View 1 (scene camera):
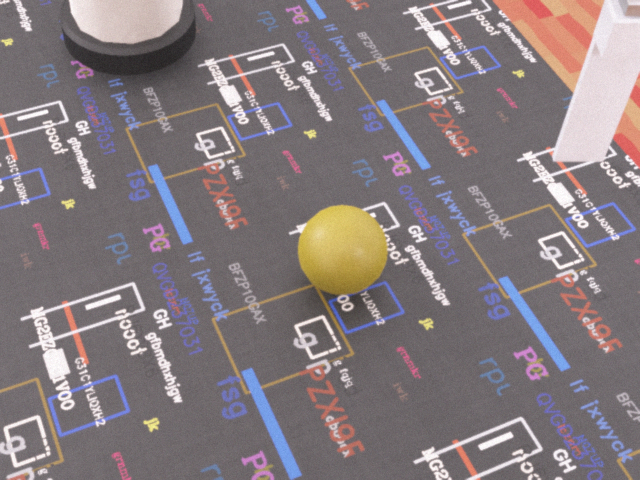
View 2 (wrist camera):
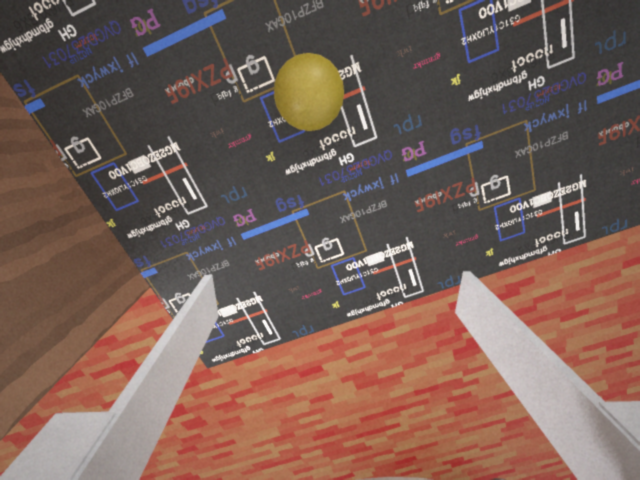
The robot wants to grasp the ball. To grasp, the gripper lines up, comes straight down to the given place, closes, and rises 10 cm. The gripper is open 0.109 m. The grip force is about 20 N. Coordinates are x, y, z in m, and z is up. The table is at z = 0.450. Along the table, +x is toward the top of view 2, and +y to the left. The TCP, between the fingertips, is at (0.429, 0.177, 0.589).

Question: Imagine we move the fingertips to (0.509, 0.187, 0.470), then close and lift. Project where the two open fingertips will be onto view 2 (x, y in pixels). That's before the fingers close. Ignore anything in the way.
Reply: (238, 107) and (389, 107)

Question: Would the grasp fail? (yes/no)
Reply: no

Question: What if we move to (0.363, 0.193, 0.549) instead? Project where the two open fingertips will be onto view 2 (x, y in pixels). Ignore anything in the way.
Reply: (223, 347) and (389, 345)

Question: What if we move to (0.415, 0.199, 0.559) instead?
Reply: (196, 287) and (391, 284)
